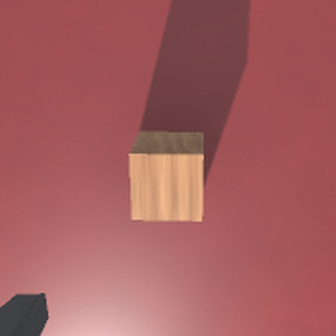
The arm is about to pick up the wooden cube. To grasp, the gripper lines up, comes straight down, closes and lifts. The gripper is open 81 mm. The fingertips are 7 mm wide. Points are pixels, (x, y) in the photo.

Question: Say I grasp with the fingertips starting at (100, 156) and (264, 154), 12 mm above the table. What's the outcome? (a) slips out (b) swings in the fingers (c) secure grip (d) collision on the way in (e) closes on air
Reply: c
